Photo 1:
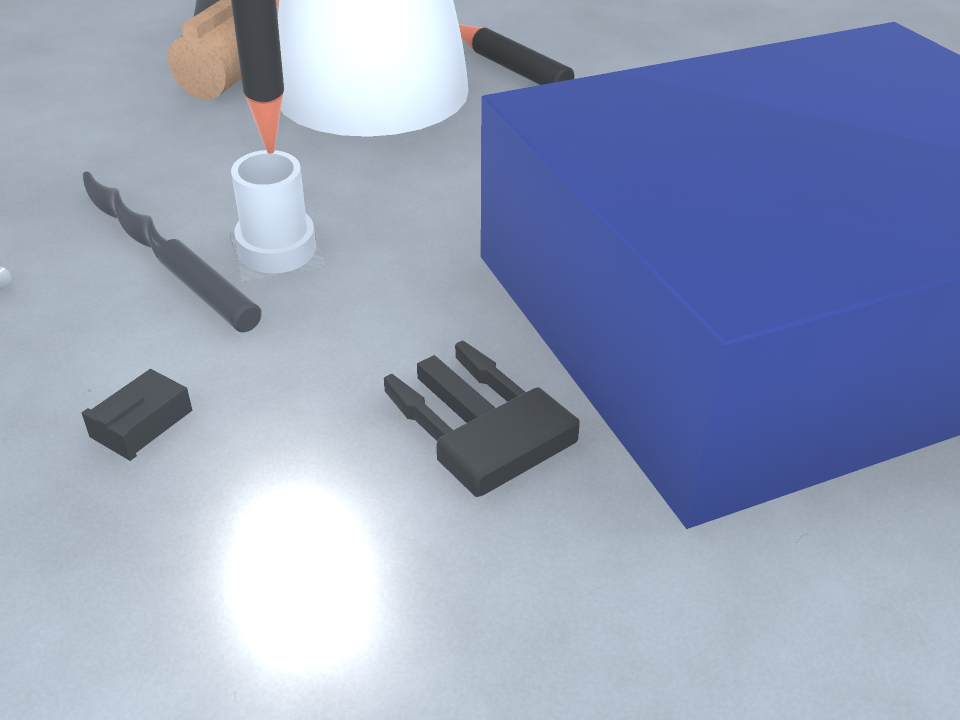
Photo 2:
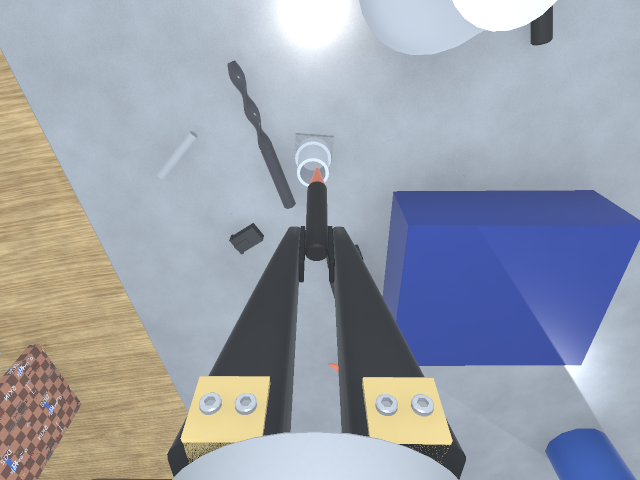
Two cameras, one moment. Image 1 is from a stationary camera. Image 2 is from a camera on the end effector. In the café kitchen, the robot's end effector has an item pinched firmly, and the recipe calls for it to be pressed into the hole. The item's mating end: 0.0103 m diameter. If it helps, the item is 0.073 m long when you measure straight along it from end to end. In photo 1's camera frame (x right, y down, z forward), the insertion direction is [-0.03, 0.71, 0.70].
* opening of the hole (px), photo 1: (265, 168)
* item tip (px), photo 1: (270, 151)
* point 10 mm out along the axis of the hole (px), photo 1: (261, 138)
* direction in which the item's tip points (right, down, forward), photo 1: [-0.07, 0.63, 0.77]
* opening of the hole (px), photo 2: (312, 173)
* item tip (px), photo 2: (317, 169)
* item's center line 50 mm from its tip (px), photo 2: (316, 222)
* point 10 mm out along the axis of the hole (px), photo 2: (312, 180)
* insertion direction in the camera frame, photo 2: [0.01, -0.58, 0.82]
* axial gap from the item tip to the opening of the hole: 2.8 mm
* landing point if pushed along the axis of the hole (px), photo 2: (317, 167)
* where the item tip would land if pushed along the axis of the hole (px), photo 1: (271, 159)

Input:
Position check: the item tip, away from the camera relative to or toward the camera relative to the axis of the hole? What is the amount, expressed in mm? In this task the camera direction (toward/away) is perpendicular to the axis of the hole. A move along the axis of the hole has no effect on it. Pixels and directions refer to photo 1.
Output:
away, 4.3 mm

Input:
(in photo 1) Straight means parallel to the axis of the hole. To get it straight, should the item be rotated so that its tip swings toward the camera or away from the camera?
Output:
Toward the camera

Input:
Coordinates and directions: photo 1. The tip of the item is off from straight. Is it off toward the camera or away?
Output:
away

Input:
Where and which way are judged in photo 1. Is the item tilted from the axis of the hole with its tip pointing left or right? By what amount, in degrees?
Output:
left, 1 deg

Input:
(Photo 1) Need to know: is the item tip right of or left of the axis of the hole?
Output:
right

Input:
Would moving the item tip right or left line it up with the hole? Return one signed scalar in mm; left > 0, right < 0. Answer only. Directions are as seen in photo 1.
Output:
+2.0

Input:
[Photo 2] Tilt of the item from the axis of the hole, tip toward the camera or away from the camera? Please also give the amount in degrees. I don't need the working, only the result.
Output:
toward, 7 deg

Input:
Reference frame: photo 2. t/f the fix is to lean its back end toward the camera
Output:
true
